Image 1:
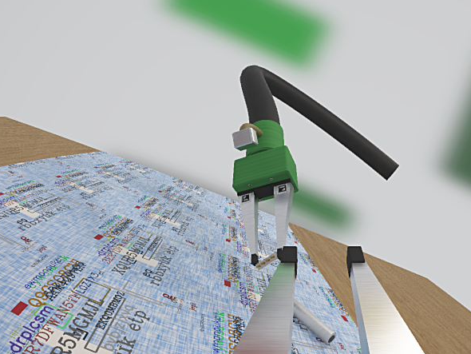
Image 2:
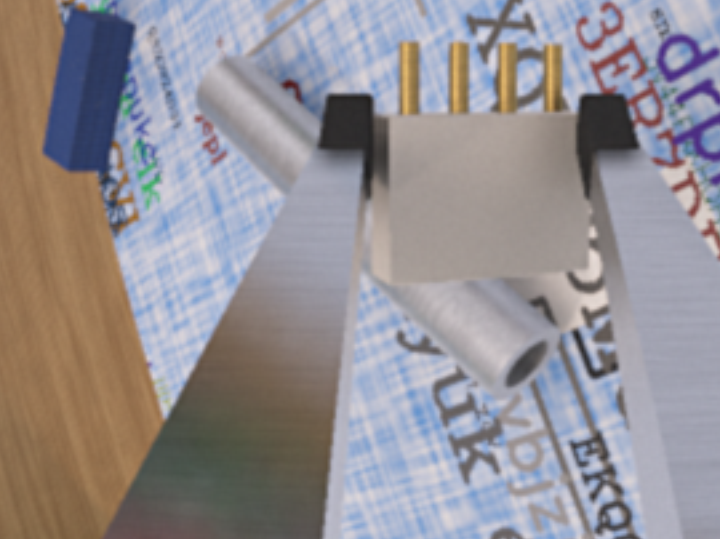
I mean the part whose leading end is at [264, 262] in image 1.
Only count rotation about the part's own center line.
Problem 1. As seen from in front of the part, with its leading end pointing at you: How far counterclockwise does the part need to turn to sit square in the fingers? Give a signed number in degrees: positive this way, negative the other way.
-20
